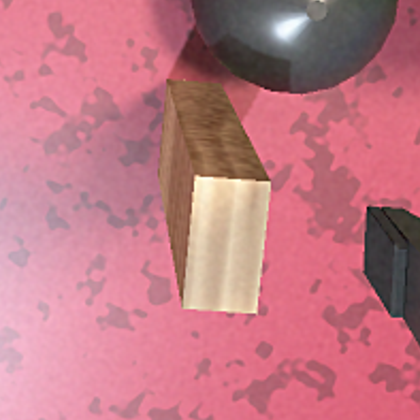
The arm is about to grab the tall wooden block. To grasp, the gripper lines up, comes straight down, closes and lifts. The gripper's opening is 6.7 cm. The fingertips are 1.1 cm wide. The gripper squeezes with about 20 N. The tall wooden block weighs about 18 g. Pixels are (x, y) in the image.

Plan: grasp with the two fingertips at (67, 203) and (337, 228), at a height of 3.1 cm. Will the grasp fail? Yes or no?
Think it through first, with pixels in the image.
Way in: clear.
The fingers overlap it by 4.1 cm from their tips.
Width at the pads: 1.4 cm
Once gripped, the pads press on it head-on.
Weight: about 18 g
Center of mass: (204, 177), 1.2 cm horizontally from the middle of where it's gripped
The pads can hold that.
Answer: No
